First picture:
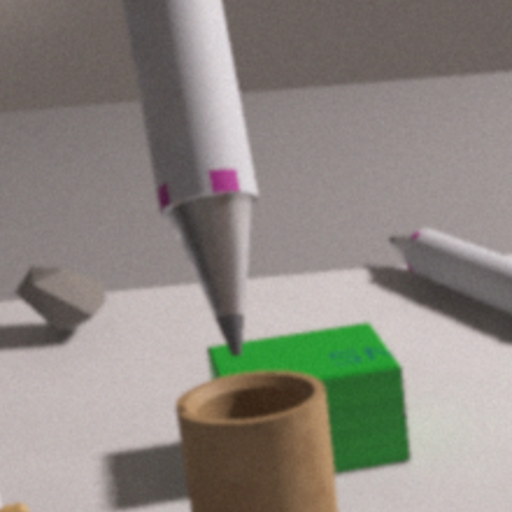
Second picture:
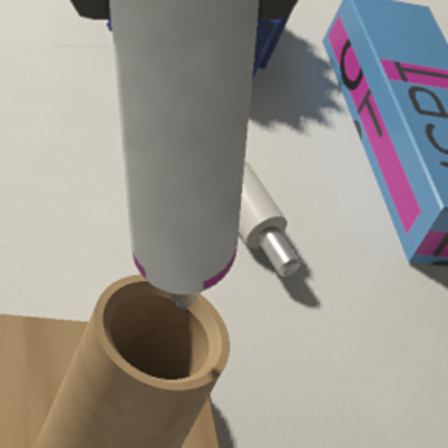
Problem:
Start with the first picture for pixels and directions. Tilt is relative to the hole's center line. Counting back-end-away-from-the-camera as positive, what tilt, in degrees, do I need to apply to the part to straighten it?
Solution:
-27 degrees
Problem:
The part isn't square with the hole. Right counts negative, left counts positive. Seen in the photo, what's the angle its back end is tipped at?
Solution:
3°
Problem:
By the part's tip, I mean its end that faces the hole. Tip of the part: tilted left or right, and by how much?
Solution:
Right by 3°
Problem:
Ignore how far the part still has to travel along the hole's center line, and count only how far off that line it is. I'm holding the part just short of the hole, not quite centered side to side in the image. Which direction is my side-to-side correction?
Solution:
Rightward.
